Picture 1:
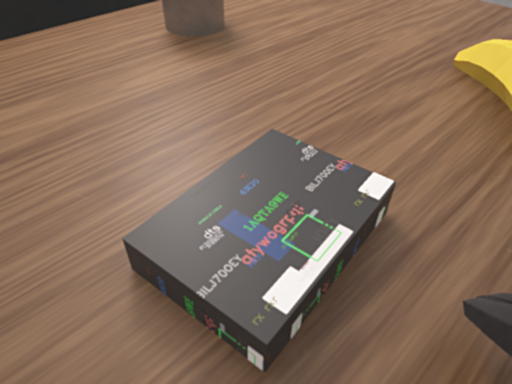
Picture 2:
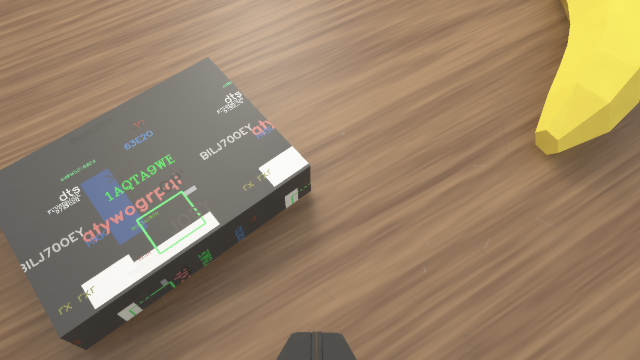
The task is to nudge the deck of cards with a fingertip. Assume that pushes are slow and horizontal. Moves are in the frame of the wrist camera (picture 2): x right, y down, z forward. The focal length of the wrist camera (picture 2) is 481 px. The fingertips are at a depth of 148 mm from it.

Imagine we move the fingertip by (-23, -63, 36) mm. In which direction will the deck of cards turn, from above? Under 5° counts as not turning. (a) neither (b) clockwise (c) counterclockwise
c
